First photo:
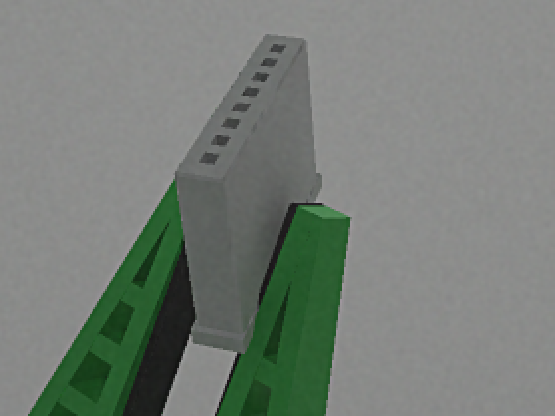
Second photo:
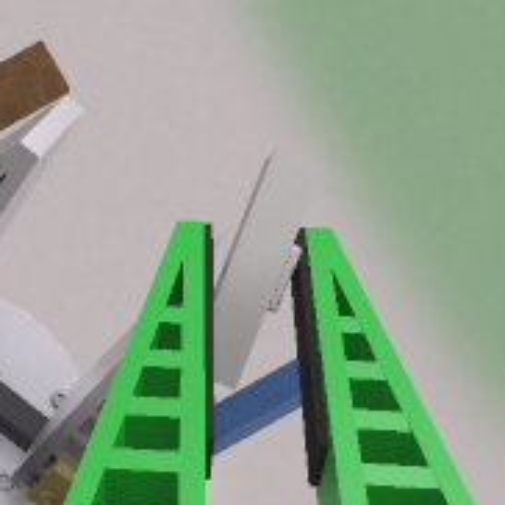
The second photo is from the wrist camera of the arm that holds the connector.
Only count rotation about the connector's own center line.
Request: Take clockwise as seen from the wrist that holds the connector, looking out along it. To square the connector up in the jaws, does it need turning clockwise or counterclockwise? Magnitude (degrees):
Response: counterclockwise, 18 degrees
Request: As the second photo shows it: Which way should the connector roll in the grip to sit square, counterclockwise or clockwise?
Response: counterclockwise
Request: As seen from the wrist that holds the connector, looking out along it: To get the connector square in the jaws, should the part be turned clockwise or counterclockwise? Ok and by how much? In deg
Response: counterclockwise, 18 degrees
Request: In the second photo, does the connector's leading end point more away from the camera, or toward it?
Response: away
